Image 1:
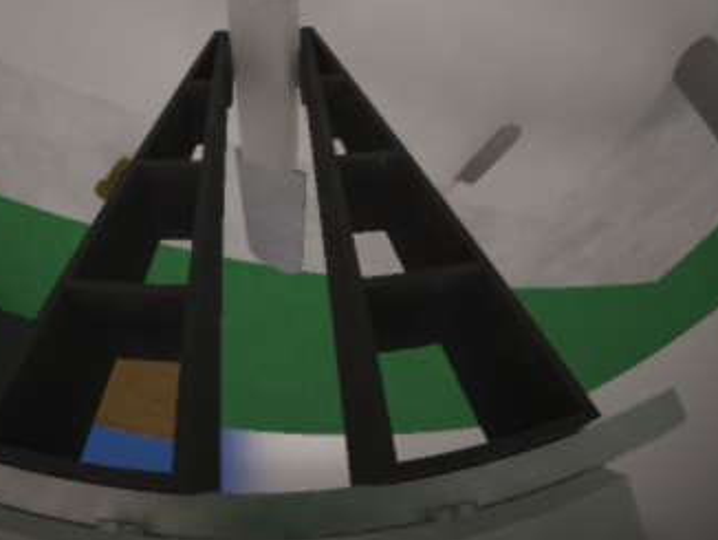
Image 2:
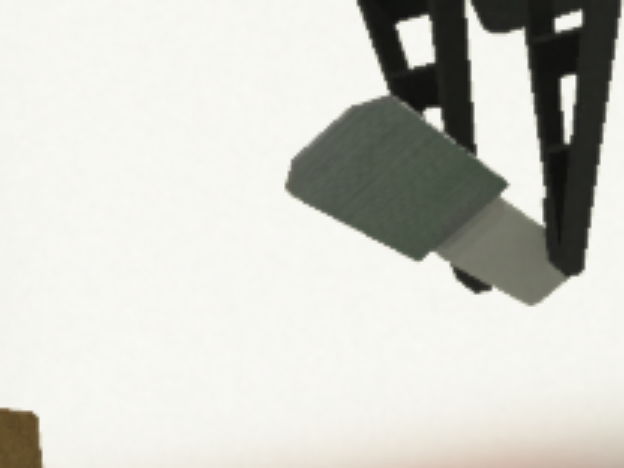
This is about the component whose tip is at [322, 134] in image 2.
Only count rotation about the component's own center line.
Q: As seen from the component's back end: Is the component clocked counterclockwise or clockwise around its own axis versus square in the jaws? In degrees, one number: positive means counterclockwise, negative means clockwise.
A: -30
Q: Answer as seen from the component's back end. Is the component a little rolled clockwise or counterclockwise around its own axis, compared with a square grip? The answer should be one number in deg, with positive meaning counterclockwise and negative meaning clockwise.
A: -30
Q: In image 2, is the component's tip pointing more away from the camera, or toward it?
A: Toward
